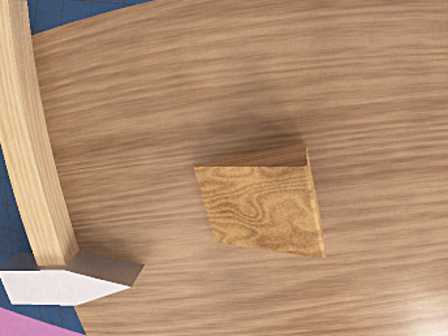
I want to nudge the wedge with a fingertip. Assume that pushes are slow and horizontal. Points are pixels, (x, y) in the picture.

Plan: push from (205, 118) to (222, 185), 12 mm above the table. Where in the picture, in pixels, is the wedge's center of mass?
(273, 200)

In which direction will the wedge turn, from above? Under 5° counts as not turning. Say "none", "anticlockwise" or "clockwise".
anticlockwise
